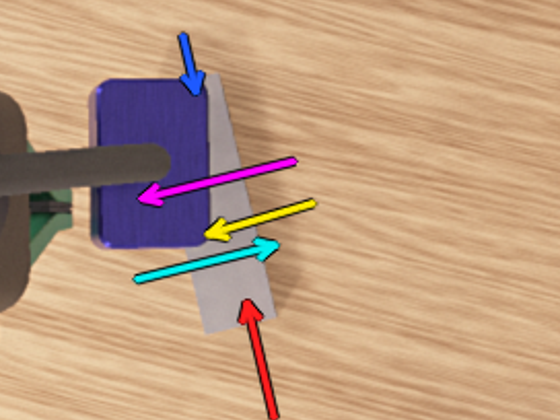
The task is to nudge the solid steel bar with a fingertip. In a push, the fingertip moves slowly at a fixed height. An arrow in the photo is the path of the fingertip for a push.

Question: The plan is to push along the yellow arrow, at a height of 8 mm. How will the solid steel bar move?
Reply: It slides, and turns clockwise by about 30° (seen from above).
